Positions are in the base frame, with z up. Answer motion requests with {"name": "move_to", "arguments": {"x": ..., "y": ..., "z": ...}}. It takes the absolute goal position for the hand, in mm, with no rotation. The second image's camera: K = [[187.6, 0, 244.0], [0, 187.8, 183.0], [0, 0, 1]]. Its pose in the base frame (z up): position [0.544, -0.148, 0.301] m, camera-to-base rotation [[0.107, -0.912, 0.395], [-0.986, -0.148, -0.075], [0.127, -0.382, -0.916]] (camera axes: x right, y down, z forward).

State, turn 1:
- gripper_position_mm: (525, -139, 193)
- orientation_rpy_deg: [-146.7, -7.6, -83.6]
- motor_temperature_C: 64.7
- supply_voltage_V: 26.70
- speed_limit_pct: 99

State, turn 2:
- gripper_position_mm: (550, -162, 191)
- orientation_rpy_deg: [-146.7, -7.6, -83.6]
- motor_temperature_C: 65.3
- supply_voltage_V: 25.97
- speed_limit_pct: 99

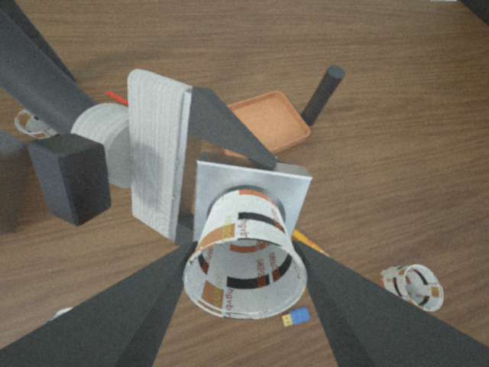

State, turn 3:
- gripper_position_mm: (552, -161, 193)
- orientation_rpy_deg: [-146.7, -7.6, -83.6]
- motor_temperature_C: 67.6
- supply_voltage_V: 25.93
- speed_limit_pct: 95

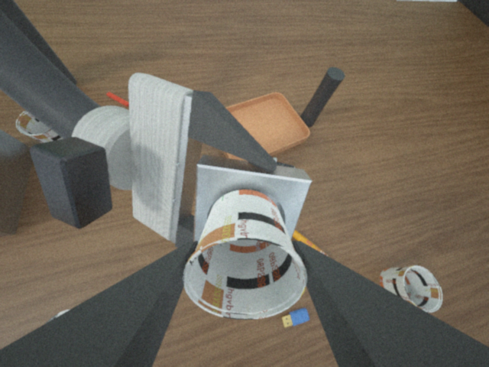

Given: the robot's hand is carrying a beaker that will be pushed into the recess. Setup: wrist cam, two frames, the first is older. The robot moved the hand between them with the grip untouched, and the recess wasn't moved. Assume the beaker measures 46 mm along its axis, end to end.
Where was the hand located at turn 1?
(525, -139, 193)
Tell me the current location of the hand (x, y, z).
(552, -161, 193)
